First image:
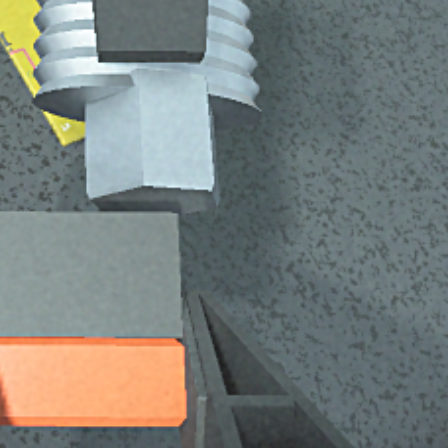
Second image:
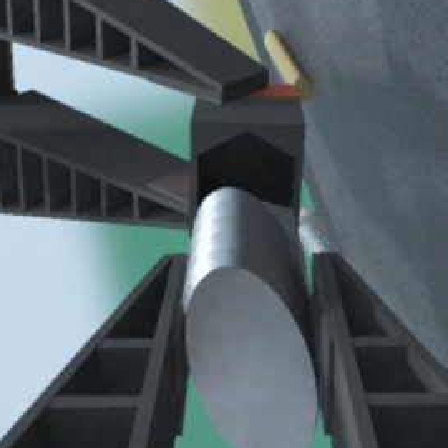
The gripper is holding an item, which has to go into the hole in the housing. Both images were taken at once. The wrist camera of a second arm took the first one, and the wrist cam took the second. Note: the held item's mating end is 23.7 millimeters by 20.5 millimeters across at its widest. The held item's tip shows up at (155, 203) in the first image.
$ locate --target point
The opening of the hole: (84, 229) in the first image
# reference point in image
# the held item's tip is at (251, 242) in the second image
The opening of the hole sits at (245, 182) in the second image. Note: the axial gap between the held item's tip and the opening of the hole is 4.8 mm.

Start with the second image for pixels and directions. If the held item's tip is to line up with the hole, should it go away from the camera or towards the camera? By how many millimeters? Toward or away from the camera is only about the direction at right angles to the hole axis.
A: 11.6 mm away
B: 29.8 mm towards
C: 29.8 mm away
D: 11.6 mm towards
D
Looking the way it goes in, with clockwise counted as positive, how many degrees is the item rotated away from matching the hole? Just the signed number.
-16.6
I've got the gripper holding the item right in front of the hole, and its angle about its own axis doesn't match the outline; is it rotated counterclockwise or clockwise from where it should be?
It's rotated 16.6° counterclockwise from where it should be.
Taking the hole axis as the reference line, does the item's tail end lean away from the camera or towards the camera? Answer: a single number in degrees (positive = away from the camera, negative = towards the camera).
-1.0
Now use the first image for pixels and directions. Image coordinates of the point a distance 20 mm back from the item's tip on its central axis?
(149, 91)
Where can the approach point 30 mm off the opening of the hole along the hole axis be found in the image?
(85, 60)
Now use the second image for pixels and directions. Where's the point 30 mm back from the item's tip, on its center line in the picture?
(252, 334)
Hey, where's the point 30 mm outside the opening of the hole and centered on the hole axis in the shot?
(245, 260)
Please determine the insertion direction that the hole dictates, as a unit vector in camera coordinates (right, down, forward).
[0.00, -0.30, 0.95]
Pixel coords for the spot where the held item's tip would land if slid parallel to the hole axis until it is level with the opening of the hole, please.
(251, 230)
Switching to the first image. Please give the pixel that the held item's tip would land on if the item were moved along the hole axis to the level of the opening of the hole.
(155, 232)
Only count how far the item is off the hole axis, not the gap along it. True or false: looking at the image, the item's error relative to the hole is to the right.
True
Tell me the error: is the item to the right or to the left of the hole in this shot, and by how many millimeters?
To the right, 11.5 millimeters
